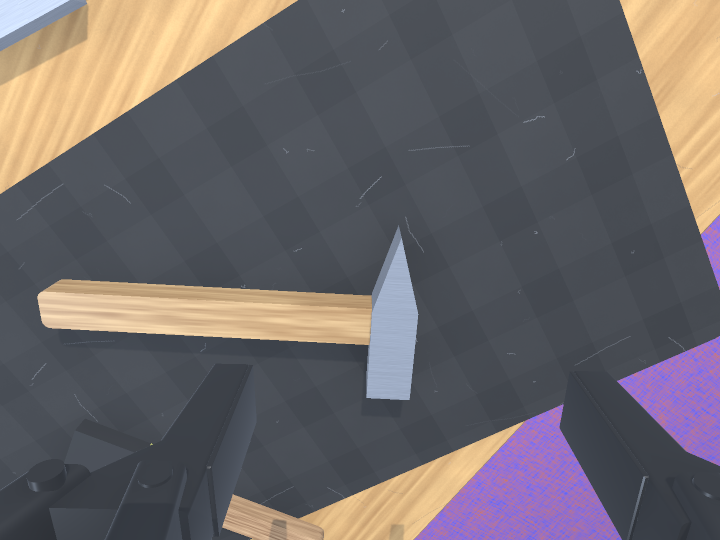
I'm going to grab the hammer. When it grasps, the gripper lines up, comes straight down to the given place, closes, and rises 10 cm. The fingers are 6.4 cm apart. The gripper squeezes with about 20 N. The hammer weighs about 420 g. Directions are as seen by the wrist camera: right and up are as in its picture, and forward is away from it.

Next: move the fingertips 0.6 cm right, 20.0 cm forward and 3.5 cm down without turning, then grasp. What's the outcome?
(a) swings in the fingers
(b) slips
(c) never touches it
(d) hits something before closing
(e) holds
e

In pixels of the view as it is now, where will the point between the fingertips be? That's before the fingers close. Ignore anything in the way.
(386, 371)
